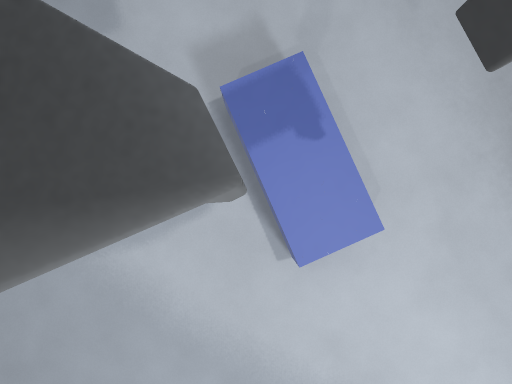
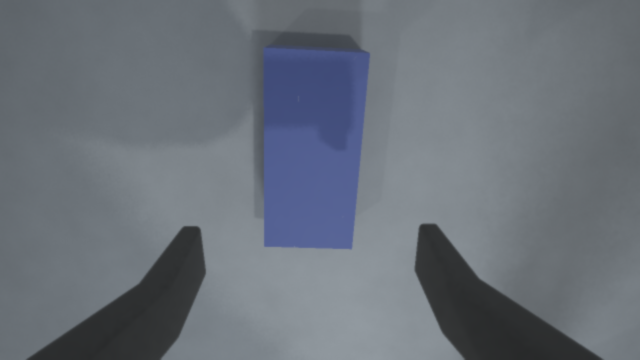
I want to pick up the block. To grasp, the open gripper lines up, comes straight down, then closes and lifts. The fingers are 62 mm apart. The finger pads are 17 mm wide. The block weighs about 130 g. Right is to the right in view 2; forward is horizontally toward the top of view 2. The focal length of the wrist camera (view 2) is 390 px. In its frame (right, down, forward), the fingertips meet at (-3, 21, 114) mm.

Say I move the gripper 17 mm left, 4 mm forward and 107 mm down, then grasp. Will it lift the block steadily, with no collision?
No

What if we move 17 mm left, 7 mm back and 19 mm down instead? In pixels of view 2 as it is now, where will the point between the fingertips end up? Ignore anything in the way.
(260, 238)

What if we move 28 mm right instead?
(406, 247)
